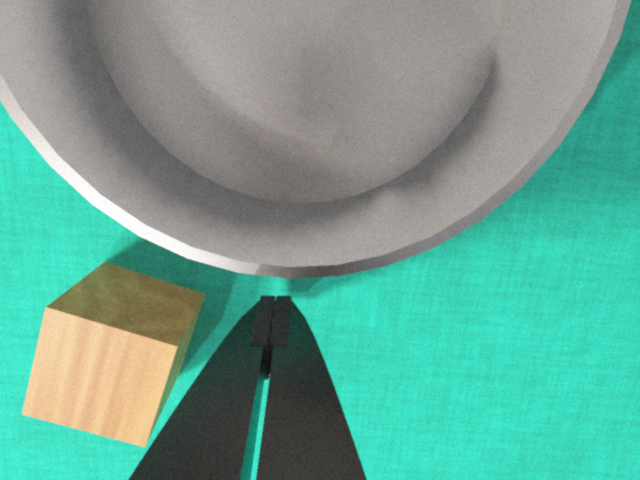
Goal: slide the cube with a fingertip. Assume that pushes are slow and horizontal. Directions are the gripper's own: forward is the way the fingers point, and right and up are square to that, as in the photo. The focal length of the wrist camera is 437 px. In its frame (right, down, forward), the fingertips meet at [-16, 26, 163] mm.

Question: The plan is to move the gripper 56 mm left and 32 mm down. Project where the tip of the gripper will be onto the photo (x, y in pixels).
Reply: [132, 385]

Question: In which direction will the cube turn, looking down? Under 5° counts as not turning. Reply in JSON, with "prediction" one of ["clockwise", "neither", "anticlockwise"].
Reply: {"prediction": "clockwise"}

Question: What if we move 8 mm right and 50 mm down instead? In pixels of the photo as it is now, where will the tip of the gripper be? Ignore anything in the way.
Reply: [297, 423]

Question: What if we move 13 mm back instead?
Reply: [273, 327]

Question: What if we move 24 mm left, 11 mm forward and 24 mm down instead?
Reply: [219, 352]
